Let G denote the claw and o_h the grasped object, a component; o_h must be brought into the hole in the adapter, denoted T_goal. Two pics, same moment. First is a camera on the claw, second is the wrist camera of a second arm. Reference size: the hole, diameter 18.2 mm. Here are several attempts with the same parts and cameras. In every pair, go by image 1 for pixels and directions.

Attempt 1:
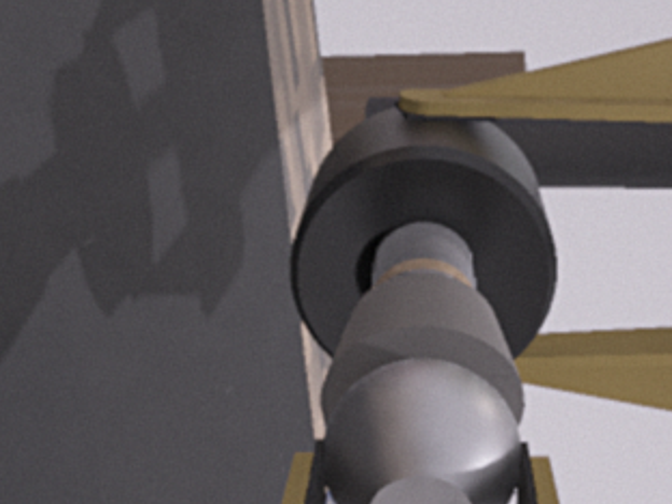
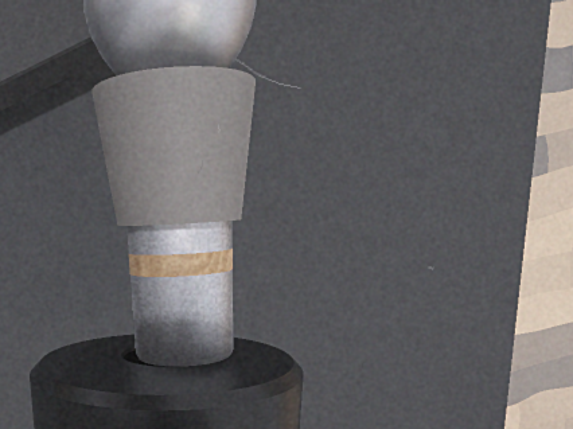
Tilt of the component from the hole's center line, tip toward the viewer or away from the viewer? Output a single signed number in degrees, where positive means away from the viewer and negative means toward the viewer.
-3

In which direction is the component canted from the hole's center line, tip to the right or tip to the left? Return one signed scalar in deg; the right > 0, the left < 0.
0

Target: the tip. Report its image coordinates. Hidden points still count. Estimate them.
(423, 267)

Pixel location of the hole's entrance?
(407, 275)

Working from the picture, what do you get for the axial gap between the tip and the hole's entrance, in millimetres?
0.5

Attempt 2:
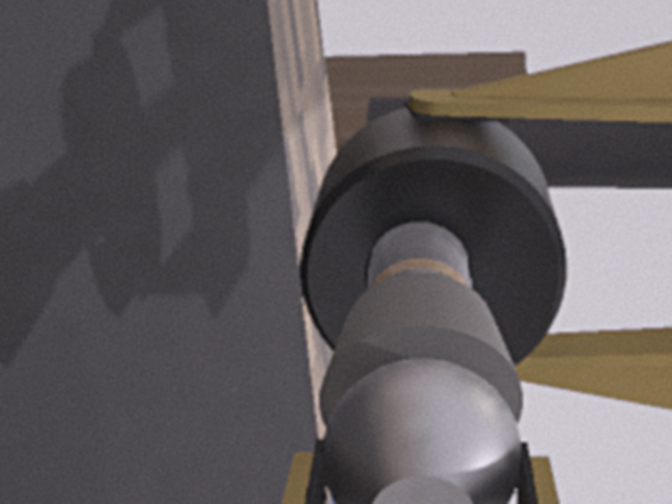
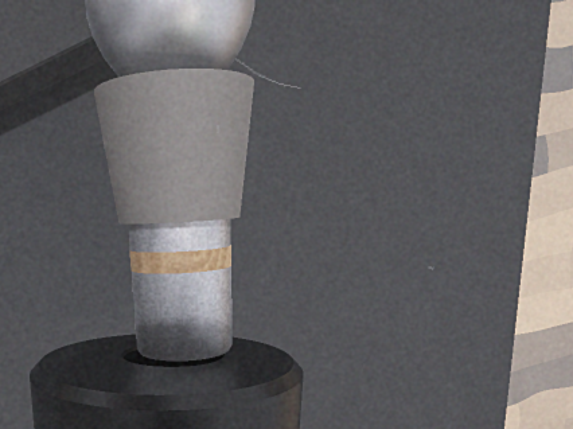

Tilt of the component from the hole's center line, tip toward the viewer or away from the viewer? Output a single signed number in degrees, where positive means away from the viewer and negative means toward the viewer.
-3

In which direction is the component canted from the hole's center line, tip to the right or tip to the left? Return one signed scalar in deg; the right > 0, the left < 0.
-1

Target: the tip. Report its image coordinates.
(418, 266)

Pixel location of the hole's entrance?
(417, 276)

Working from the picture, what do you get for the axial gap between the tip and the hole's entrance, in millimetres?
0.9

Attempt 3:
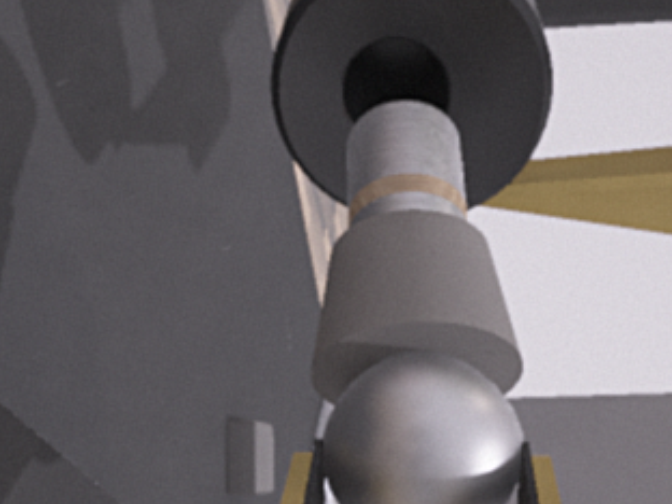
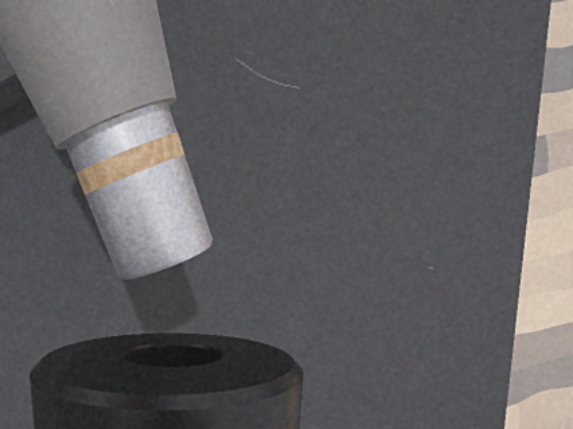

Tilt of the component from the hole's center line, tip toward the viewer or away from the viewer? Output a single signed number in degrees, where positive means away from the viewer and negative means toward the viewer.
-20

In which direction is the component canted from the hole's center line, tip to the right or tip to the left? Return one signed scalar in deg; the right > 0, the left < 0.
-3

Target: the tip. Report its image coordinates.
(402, 143)

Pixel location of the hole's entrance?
(395, 94)

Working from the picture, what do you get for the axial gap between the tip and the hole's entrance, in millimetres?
16.9
